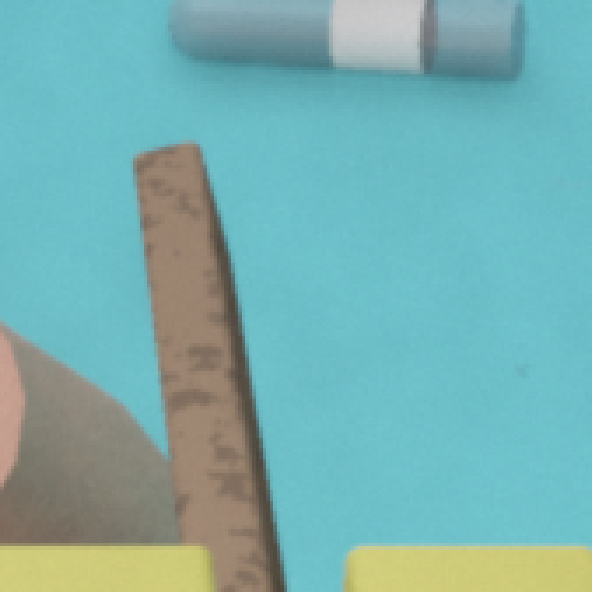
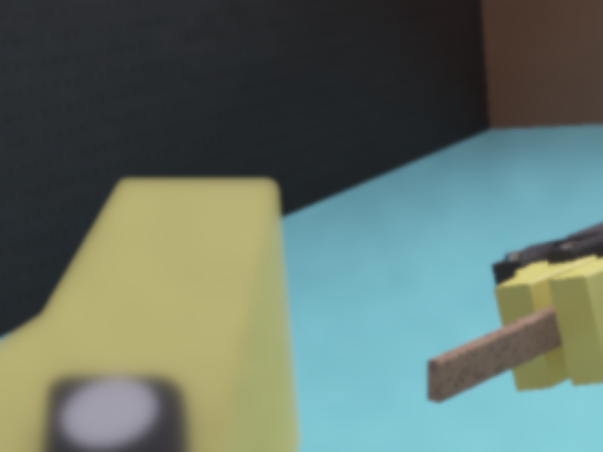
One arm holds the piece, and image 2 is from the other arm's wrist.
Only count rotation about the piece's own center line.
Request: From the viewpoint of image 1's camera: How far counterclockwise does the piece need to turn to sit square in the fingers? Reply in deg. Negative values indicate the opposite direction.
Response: -15.3

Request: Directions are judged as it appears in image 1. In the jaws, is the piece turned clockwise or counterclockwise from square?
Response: counterclockwise
